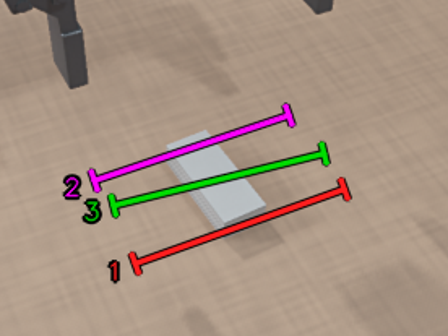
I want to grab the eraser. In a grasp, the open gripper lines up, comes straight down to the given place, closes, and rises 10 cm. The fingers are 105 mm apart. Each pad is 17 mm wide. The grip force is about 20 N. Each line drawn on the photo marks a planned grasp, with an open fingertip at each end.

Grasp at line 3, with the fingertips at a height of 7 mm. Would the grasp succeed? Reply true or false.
true
